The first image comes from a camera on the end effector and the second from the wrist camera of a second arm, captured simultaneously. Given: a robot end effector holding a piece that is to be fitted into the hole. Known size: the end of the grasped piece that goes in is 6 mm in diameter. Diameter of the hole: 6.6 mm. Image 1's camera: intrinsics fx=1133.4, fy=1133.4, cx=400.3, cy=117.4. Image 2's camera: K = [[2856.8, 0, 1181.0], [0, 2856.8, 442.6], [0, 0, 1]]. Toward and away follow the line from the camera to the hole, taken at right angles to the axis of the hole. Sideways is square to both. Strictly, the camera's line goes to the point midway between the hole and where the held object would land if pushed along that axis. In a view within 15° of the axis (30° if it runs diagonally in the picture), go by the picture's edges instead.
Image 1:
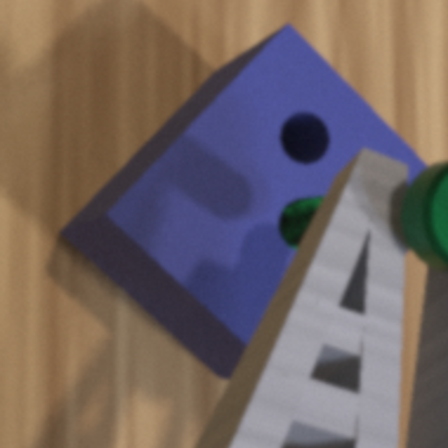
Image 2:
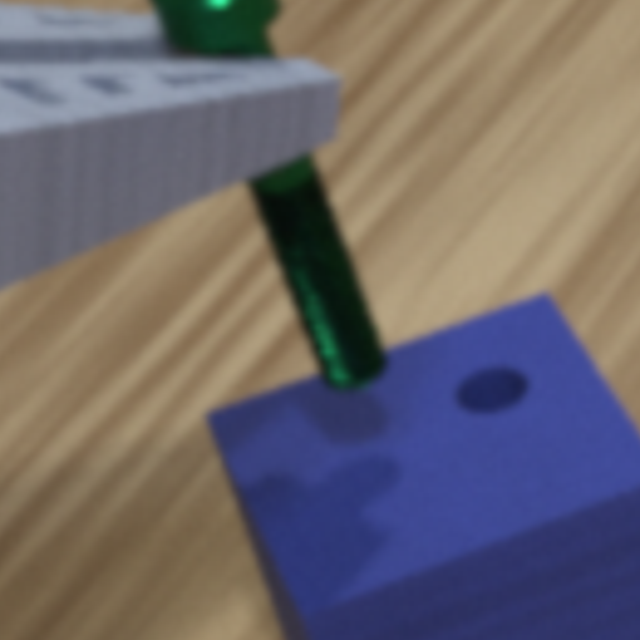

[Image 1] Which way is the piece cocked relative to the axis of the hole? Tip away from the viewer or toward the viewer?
away
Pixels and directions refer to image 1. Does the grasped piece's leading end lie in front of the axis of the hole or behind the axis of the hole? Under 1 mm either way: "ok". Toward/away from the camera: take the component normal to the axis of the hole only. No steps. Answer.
in front
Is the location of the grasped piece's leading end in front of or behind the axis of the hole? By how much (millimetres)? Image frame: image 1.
8 mm in front
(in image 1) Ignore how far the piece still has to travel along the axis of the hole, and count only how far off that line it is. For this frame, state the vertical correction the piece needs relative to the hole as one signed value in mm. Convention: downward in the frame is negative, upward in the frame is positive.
+10 mm
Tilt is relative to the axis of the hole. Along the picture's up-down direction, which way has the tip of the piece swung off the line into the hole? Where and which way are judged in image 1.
Upward
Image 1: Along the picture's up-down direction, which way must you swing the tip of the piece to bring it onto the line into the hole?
Downward
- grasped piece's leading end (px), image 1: [302, 224]
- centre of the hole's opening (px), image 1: [305, 138]
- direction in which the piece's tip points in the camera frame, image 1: [-0.42, 0.10, 0.90]
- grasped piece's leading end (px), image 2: [355, 369]
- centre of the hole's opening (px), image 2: [492, 390]
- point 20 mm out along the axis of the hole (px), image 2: [444, 212]
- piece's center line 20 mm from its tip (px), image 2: [286, 186]
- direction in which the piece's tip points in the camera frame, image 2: [0.08, 0.72, 0.69]
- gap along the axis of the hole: 11 mm
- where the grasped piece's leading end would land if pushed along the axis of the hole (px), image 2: [383, 462]
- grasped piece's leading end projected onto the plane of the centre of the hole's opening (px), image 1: [270, 230]
